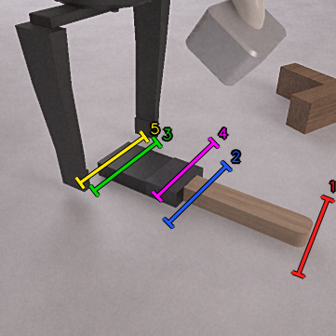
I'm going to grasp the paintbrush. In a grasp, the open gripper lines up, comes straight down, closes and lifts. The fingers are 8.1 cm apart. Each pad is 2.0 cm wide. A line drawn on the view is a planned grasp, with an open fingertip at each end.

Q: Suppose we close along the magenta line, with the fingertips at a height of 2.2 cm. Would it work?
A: No
